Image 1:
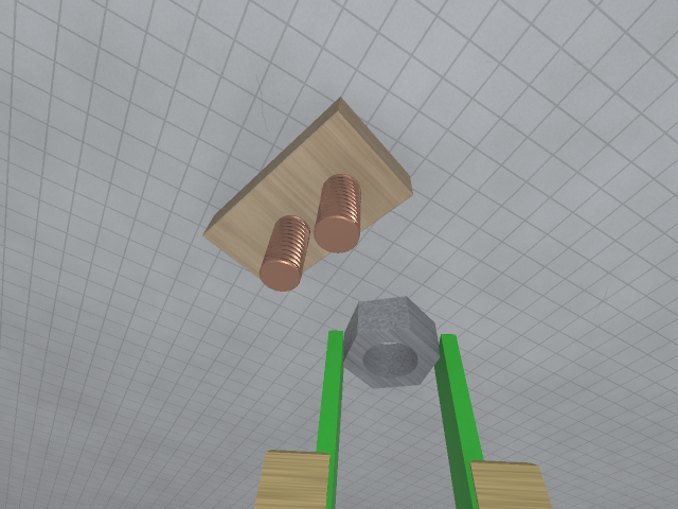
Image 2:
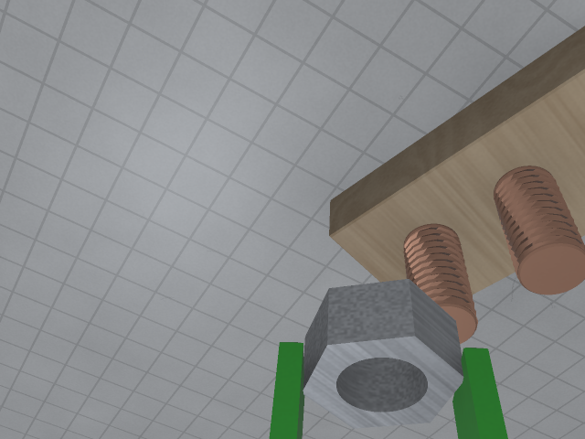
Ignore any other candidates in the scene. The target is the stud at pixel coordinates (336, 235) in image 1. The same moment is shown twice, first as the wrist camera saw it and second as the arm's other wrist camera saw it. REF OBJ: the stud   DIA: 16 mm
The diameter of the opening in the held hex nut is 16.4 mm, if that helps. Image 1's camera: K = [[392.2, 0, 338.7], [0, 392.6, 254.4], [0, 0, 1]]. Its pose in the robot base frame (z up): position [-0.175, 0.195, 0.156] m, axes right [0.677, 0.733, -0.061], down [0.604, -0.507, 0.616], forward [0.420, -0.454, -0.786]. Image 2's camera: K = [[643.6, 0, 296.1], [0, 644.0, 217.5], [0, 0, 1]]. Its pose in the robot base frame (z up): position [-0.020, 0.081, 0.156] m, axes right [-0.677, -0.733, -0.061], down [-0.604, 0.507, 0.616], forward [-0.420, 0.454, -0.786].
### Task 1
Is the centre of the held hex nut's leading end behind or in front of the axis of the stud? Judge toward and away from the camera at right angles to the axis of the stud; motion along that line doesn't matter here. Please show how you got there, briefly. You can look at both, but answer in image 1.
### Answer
Image 1: leading end at [388, 327], stud at [336, 235]
Image 2: leading end at [378, 327], stud at [444, 327]
Let g be the gap along the axis, d the offset away from image 1's camera, and s the offset to the right in image 1
s ≈ 17.8 mm
In image 1 it looks 27.6 mm out along the axis: 0.58 g + 0.81 d - 0.09 s = 27.6
In image 2 it looks -1.5 mm out along the axis: 0.74 g - 0.65 d - 0.15 s = -1.5
Solving: g = 20.4 mm, d = 21.4 mm
So: Behind
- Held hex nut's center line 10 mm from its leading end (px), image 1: [389, 351]
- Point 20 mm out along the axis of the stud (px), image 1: [332, 275]
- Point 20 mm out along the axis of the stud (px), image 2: [455, 397]
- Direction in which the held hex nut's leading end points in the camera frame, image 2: [0.06, -0.64, 0.76]
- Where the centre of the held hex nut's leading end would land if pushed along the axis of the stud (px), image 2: [375, 258]
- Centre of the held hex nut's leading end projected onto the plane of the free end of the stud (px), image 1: [386, 284]
